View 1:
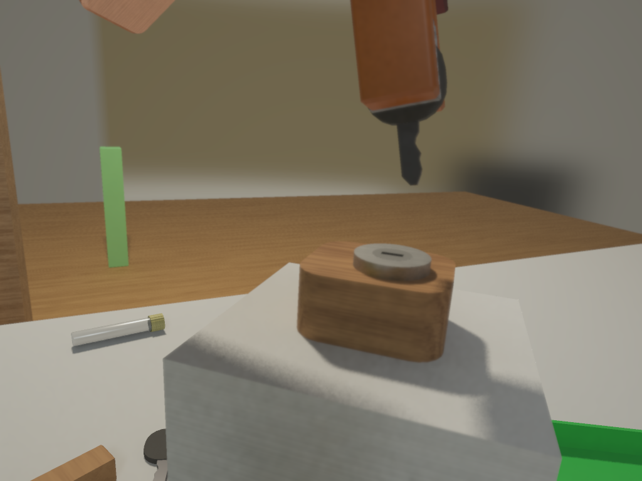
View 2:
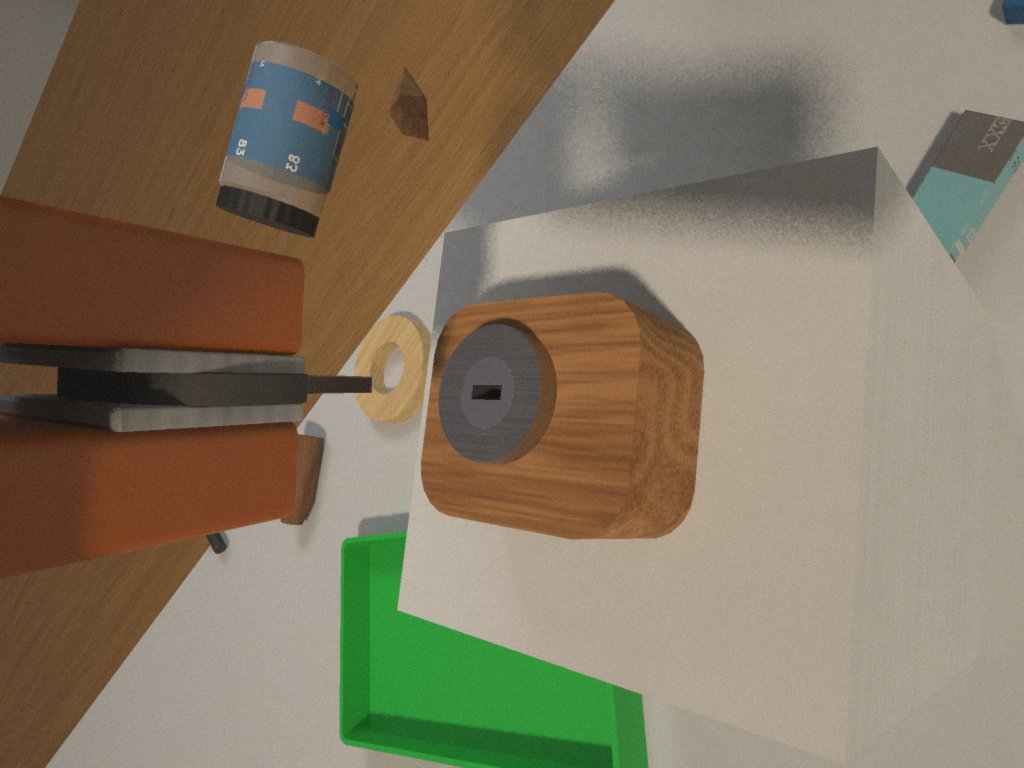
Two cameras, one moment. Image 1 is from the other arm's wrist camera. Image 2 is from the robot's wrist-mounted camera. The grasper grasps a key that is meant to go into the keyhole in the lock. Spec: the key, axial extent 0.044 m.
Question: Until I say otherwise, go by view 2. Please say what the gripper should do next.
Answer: Tilt the key's back end 7 deg up in the image and 14 deg away from the camera, pivoting on its tip. Shift the key 2.6 mm up in the image and 3.9 mm towards the camera. Then guide it straight in.
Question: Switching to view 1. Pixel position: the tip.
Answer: [414, 185]
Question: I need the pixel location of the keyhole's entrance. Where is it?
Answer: [392, 254]
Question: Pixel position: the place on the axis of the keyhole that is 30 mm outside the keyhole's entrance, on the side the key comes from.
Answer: [402, 159]
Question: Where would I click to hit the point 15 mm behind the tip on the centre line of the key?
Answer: [409, 136]
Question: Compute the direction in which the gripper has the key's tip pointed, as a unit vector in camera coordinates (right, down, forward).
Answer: [0.11, 0.99, 0.06]
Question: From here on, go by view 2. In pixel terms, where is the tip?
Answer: [367, 383]
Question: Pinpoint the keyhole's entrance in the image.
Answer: [486, 392]
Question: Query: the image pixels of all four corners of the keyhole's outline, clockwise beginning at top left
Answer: [473, 384], [502, 385], [500, 400], [471, 399]
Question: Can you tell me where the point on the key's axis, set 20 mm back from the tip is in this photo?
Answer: [266, 383]
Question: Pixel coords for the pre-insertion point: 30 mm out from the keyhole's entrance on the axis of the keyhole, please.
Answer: [344, 361]
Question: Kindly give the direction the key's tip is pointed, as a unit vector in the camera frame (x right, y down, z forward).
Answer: [0.48, 0.00, 0.88]
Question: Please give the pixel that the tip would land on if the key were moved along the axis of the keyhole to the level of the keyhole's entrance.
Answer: [468, 403]
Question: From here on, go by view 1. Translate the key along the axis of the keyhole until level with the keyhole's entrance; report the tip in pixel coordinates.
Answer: [406, 254]
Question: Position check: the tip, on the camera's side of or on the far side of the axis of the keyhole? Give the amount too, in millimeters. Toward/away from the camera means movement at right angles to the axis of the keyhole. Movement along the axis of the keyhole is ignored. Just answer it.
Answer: 1.6 mm to the far side
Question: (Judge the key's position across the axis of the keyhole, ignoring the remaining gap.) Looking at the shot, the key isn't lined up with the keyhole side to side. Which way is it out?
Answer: Right
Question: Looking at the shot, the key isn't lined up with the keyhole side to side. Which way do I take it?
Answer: Left
